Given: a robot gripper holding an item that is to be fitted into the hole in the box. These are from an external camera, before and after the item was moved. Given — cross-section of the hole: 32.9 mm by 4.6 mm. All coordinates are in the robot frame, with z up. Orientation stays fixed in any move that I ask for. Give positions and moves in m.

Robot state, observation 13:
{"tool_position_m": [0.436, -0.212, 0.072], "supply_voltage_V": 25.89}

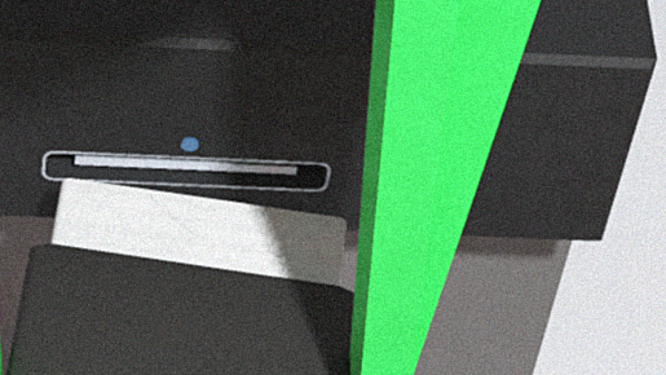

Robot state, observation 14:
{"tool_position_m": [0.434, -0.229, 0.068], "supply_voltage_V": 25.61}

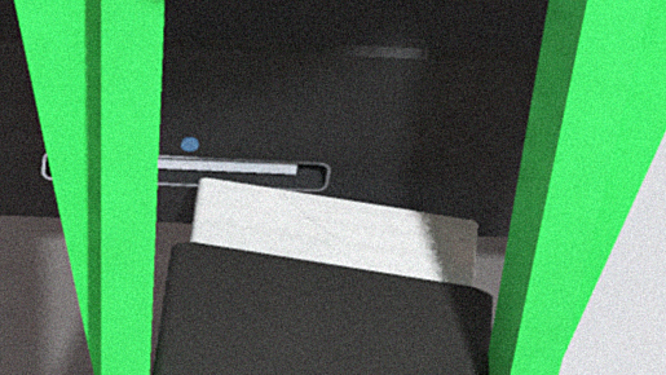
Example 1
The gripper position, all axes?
[0.434, -0.229, 0.068]

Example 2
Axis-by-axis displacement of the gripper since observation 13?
[-0.002, -0.017, -0.004]
